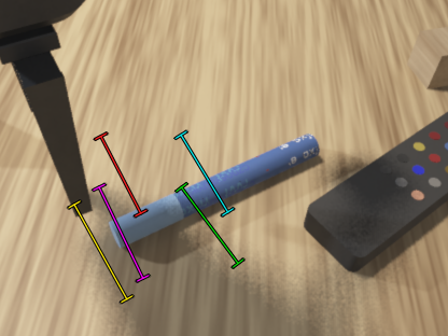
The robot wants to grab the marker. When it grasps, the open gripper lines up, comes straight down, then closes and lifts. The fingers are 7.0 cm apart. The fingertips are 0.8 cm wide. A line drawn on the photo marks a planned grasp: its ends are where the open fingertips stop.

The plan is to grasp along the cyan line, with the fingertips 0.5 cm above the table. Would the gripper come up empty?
No
